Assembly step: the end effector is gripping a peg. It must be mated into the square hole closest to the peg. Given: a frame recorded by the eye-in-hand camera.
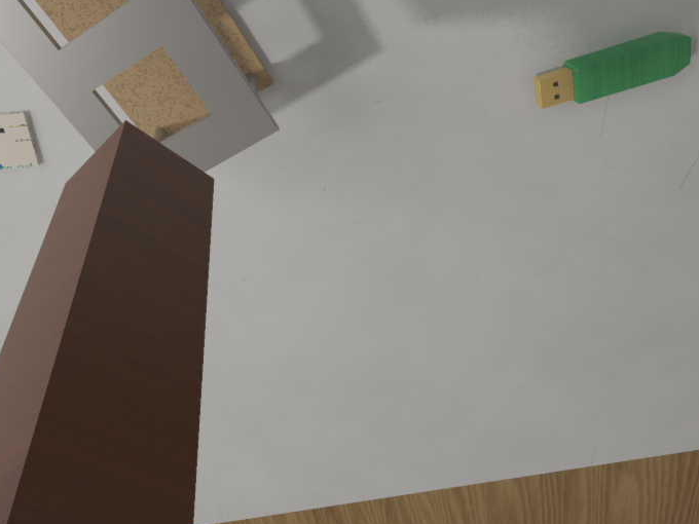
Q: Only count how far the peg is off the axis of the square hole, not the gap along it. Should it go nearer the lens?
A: No
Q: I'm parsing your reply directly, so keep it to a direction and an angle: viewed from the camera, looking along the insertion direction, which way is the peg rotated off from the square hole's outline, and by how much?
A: counterclockwise 15.4°
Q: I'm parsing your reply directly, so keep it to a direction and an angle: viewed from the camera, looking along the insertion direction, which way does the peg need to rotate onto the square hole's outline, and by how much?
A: clockwise 15.4°
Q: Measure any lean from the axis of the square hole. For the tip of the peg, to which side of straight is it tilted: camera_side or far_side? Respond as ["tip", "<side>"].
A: ["tip", "camera_side"]
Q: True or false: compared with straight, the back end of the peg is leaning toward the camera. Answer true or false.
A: false
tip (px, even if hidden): (140, 177)
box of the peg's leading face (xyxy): [74, 123, 206, 223]
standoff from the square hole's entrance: 49.7 mm
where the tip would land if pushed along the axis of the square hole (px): (164, 92)
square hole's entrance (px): (152, 103)
